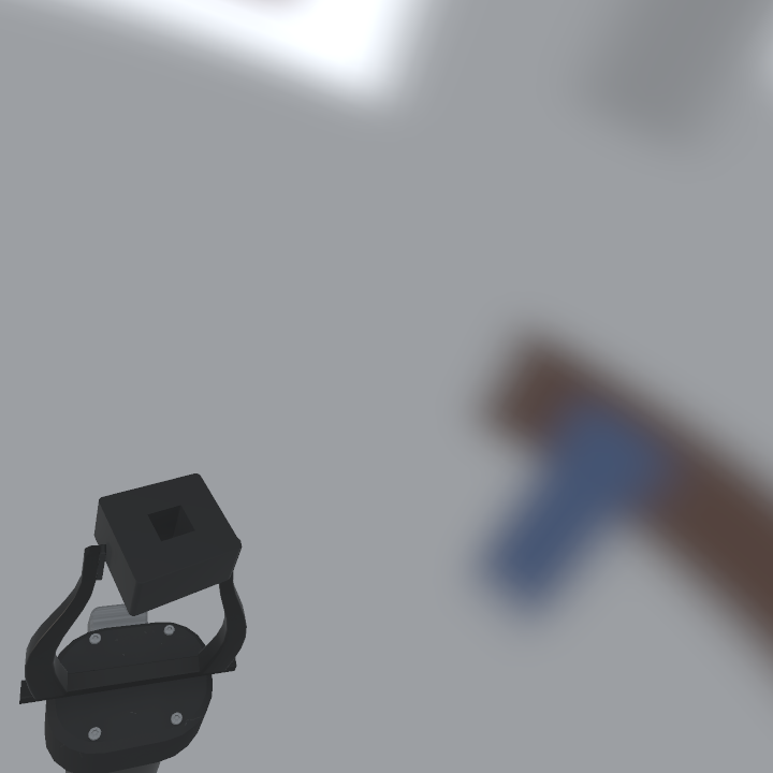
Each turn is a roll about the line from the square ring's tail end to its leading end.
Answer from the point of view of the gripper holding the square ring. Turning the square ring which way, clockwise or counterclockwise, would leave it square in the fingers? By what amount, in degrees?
counterclockwise, 18 deg

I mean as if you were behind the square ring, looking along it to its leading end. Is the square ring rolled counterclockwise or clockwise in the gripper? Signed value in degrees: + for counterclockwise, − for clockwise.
-18
